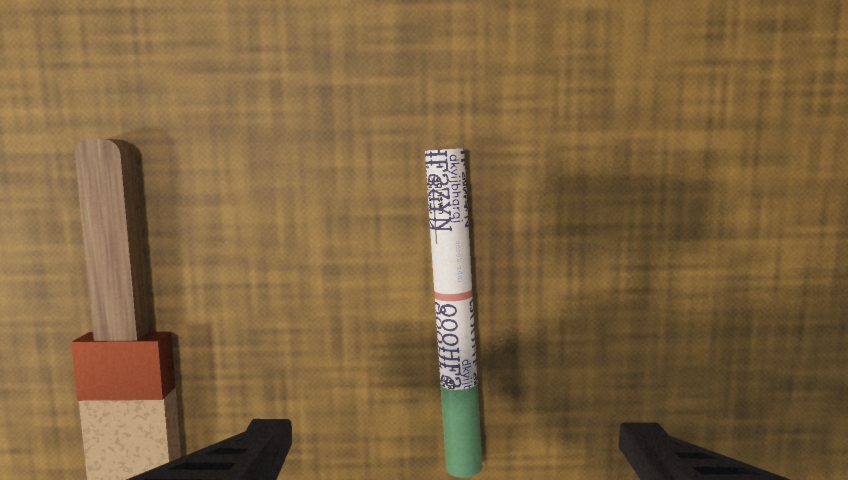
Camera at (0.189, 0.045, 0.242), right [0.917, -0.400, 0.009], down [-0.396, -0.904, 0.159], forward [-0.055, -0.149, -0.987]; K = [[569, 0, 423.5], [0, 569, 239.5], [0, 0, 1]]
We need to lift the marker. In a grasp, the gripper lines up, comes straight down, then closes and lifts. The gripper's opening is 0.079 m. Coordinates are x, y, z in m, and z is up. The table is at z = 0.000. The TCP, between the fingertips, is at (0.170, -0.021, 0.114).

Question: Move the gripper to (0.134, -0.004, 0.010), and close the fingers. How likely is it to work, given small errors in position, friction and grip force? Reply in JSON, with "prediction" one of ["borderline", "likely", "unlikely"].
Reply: {"prediction": "unlikely"}

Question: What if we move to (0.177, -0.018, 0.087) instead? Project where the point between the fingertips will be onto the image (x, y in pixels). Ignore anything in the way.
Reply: (470, 370)

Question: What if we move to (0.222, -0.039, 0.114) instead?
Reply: (685, 416)

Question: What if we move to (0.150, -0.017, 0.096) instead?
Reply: (380, 417)

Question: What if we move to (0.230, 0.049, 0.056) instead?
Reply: (534, 83)
